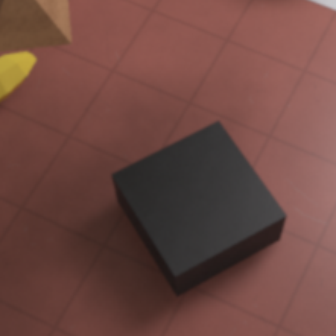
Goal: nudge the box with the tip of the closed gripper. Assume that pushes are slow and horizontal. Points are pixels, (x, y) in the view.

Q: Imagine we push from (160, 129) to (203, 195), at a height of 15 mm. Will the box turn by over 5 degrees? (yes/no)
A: yes
